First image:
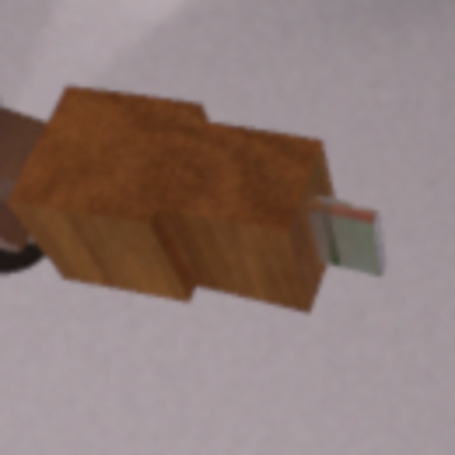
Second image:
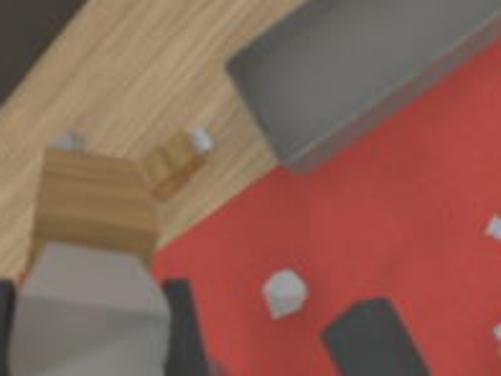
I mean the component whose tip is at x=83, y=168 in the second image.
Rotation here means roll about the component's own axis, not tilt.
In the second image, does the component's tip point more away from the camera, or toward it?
away
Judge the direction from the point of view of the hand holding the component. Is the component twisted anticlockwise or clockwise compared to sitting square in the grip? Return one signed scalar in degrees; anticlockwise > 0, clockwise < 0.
-11
